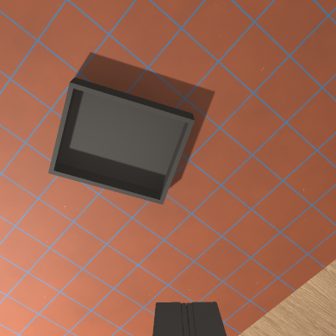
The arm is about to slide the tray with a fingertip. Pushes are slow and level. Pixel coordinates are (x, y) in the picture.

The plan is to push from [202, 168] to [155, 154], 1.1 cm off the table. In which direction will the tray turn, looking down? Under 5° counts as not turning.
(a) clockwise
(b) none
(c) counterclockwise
b

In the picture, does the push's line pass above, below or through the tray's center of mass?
Through it

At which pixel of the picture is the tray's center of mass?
[120, 141]

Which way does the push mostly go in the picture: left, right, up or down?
left
